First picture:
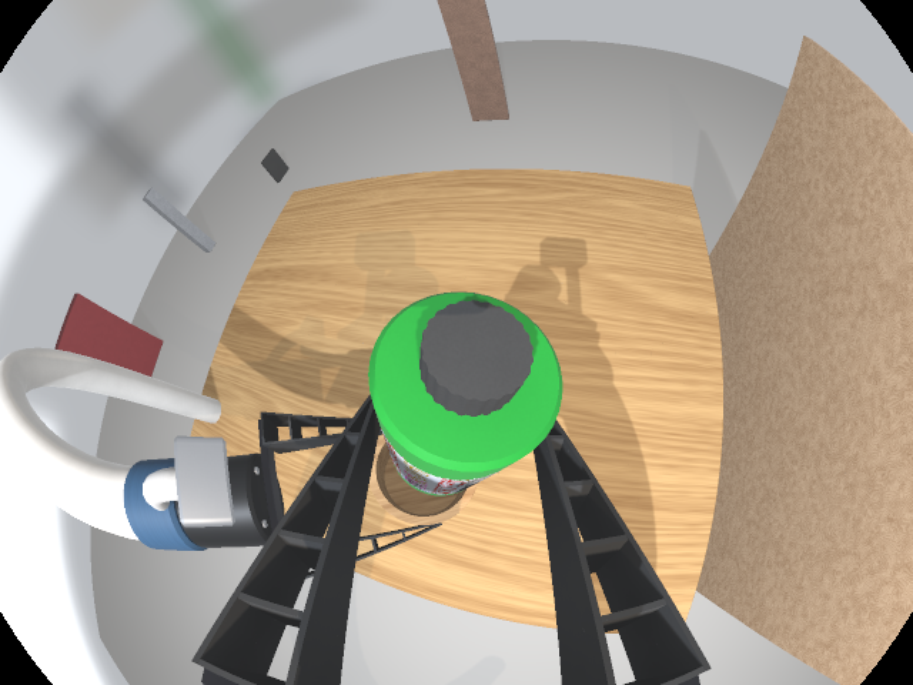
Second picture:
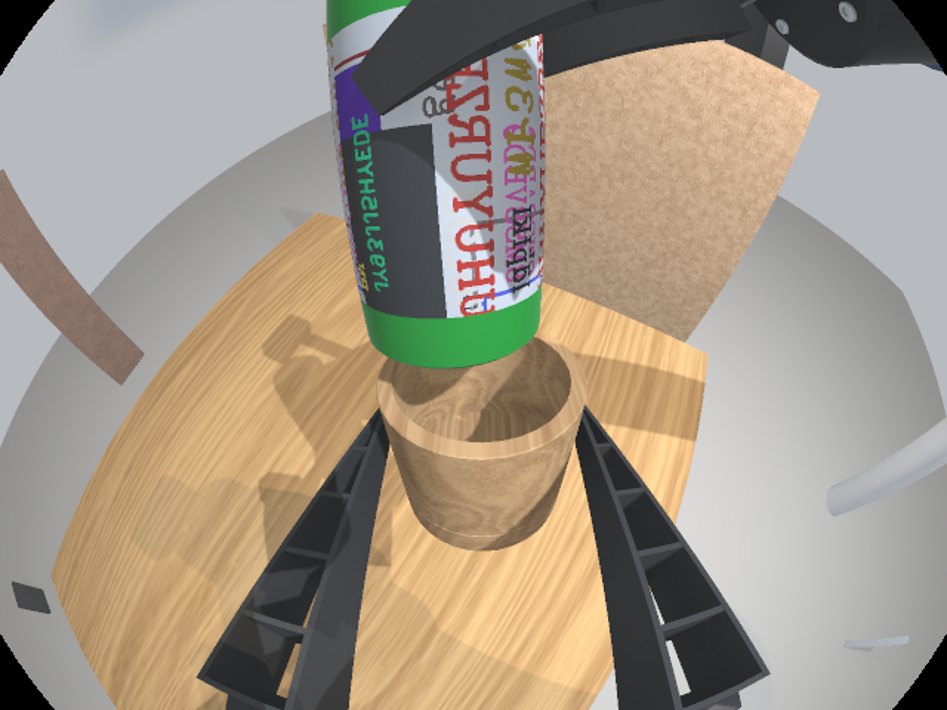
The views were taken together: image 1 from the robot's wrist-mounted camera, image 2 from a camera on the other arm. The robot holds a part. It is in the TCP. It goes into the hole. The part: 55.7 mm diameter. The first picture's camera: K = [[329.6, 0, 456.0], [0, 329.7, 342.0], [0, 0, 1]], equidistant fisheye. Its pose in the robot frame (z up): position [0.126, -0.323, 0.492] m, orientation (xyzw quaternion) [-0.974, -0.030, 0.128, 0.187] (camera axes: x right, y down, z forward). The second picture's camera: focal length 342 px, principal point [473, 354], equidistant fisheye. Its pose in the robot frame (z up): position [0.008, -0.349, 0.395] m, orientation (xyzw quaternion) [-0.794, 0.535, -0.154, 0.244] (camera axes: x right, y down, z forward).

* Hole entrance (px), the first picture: [423, 470]
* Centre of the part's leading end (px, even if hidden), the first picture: [439, 448]
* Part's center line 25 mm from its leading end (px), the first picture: [443, 438]
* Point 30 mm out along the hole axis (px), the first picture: [423, 463]
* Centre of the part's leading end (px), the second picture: [453, 322]
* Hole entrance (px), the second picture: [481, 372]
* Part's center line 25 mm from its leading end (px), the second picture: [447, 248]
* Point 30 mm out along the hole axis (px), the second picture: [480, 285]
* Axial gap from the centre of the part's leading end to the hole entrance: 11.6 mm
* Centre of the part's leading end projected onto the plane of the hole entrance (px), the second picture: [455, 351]
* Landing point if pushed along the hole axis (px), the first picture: [438, 451]
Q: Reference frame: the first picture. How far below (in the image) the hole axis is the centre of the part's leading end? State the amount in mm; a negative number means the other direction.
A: -11.7
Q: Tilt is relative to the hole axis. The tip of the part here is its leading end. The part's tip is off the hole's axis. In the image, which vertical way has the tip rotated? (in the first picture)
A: Down
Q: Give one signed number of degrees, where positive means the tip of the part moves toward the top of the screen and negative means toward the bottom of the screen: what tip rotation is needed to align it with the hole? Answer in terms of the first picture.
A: 1.5
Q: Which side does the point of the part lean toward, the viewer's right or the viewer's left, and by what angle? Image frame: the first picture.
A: The viewer's left, 1.6°
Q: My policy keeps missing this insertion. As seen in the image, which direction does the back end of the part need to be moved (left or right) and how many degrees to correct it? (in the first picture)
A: Left, 1.6 degrees
